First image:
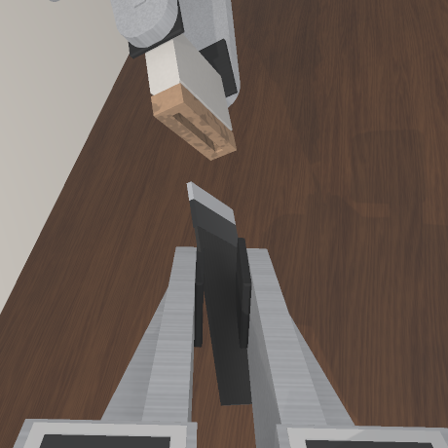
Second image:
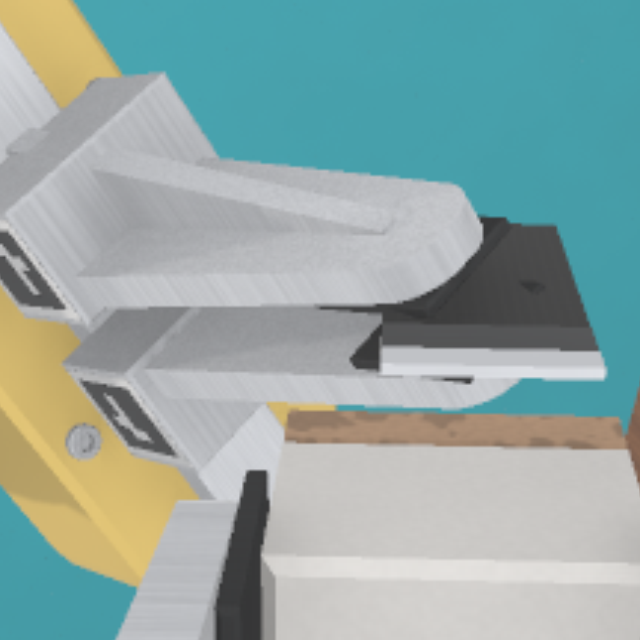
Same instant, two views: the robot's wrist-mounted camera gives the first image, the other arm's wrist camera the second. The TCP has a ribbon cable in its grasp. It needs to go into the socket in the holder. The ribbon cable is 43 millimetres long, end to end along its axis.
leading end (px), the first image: (211, 197)
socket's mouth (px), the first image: (198, 134)
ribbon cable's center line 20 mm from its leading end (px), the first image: (226, 284)
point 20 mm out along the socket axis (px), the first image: (212, 214)
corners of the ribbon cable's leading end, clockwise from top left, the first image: (186, 183), (191, 181), (232, 209), (228, 211)
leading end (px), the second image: (493, 371)
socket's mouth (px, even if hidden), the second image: (452, 455)
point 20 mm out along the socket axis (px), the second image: (448, 360)
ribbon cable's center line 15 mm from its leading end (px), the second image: (483, 311)
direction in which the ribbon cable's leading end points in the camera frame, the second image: [0.00, 0.39, -0.92]
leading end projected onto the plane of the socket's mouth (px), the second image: (501, 441)
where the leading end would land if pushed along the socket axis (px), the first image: (201, 143)

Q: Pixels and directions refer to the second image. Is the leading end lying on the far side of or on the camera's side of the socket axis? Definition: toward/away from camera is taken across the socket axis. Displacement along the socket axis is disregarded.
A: camera's side

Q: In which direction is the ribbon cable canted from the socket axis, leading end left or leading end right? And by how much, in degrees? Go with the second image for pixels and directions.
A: 1° right

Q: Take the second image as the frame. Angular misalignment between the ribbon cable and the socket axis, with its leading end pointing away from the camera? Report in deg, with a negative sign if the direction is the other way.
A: 0

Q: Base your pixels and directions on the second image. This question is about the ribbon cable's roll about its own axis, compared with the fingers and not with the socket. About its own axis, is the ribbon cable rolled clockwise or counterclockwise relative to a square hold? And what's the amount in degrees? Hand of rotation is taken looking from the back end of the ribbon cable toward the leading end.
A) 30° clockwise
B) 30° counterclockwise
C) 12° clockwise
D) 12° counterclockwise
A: B
